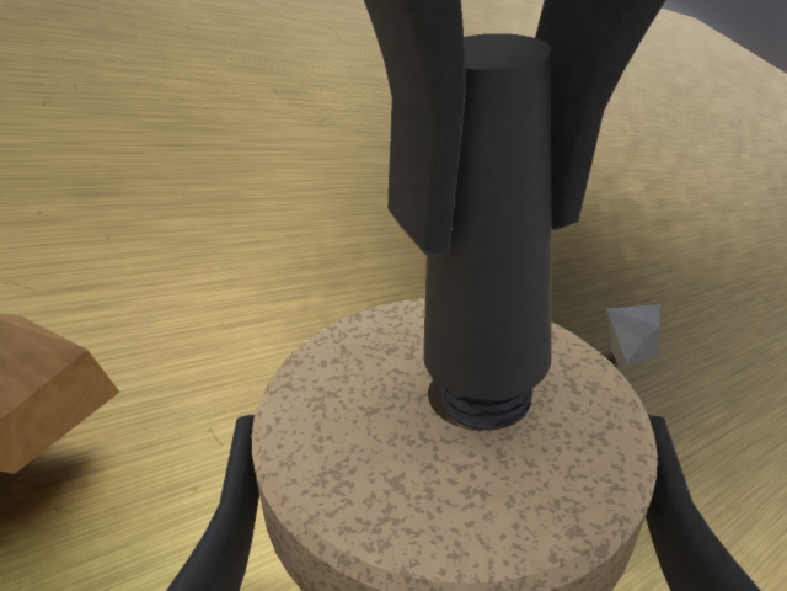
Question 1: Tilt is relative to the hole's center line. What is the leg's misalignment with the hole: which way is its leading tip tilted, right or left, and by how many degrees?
Right, 4 degrees
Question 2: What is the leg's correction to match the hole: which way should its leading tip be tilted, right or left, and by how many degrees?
Left, 4 degrees
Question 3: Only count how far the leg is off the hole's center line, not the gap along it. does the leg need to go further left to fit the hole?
yes
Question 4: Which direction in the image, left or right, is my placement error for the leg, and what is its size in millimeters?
Right, 1.9 mm
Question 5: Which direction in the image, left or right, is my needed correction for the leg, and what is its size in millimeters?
Left, 1.9 mm
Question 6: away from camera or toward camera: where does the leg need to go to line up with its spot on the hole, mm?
away from camera, 1.2 mm
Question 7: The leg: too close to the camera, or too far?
Too close
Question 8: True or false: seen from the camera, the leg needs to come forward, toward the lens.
False
